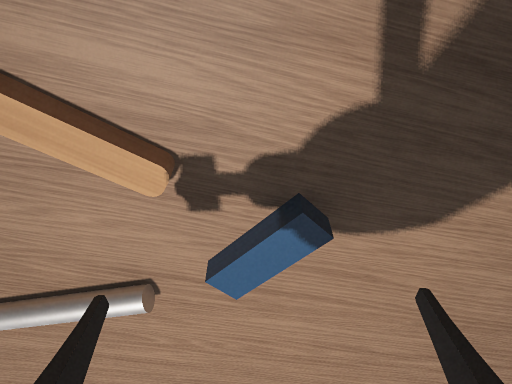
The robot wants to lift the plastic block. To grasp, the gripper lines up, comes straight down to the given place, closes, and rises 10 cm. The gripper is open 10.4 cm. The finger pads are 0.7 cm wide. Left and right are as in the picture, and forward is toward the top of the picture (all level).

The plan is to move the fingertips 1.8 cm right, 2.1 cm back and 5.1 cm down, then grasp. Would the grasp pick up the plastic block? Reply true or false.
true
